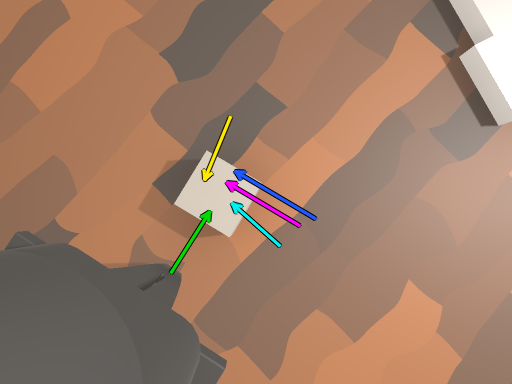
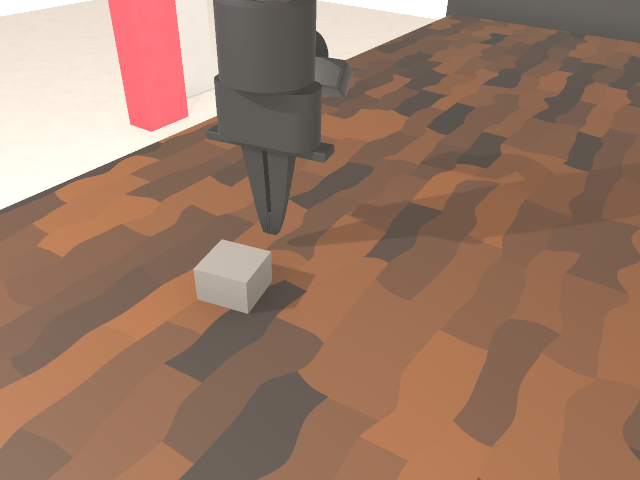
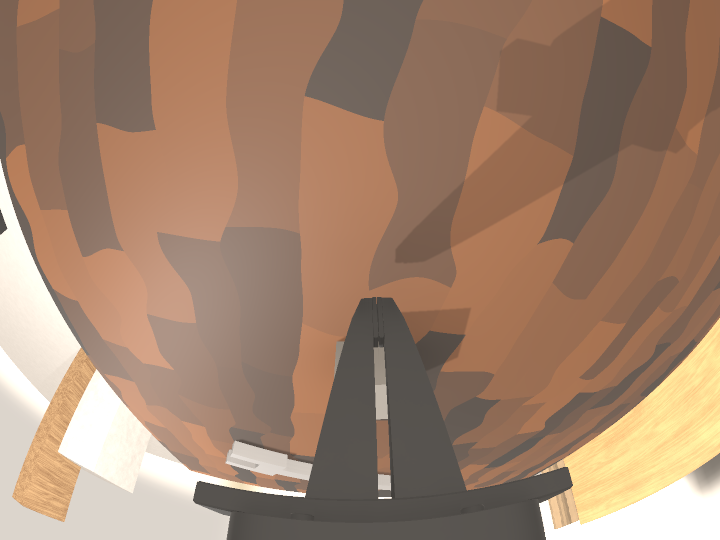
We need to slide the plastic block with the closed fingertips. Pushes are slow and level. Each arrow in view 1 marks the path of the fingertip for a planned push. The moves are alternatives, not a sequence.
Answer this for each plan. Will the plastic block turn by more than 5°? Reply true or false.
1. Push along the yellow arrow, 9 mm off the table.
true
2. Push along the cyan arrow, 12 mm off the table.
false
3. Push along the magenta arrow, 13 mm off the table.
true
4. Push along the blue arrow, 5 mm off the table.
true
